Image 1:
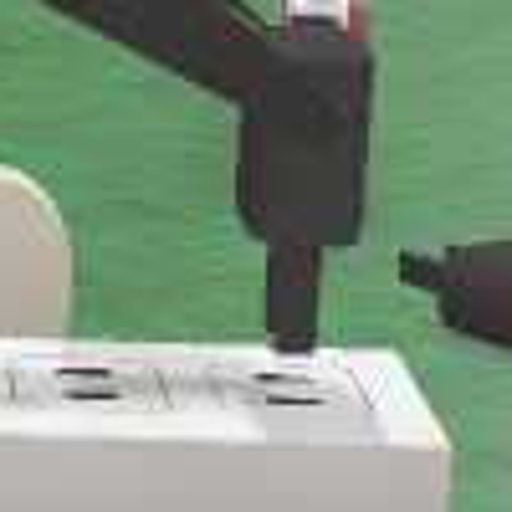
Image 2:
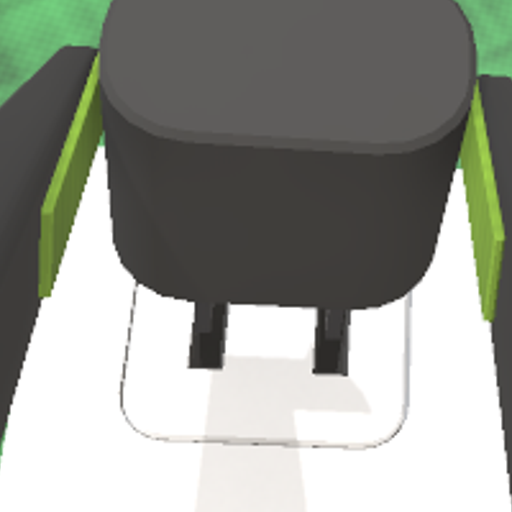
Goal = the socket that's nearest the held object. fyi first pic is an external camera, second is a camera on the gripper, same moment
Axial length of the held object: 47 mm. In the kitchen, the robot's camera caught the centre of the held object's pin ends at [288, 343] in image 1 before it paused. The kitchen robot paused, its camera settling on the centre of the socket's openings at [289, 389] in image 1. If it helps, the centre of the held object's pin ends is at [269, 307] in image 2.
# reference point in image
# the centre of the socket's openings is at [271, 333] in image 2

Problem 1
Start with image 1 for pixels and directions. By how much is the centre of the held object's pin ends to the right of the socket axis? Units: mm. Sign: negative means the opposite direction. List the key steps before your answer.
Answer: Leading end at [288, 343], socket at [289, 389]
Gap along the axis ≈ 7.3 mm
Pushed straight in, it lands at [285, 389]
Its miss has a component of 3.9 px left
Scale that way ≈ 6.52 px/mm
Offset = 3.9 / 6.52 = 0.6 mm
Final answer: -0.6
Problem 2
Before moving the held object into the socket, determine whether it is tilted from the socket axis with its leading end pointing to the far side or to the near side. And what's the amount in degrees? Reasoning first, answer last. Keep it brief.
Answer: If it were straight, the held object would be seen about 75° from end-on
It's seen about 75° from end-on
Its top leans 75 - 75 = 0°
Final answer: 0°
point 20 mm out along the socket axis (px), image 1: [297, 262]
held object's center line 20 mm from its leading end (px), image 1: [297, 215]
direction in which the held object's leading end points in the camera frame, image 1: [-0.09, 0.94, 0.34]
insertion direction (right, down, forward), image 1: [-0.09, 0.94, 0.33]
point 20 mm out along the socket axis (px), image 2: [277, 244]
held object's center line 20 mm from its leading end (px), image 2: [277, 211]
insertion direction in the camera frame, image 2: [-0.13, 0.63, 0.77]
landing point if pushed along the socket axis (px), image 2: [267, 338]
